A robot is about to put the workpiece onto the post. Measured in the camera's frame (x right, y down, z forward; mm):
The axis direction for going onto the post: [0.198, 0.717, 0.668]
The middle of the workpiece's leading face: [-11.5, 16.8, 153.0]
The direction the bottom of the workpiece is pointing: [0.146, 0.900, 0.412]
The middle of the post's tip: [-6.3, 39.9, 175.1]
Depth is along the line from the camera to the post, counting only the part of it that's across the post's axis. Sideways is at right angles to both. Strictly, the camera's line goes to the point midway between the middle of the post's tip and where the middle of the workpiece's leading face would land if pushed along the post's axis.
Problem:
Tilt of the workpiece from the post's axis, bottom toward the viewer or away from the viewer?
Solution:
toward
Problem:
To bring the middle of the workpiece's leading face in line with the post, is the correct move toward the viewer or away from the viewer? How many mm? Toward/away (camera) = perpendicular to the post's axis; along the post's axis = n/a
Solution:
away, 0.8 mm
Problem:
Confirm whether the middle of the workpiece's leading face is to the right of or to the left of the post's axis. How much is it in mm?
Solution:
right, 1.0 mm
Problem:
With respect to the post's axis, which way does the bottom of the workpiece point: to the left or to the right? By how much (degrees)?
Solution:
left, 8.2°
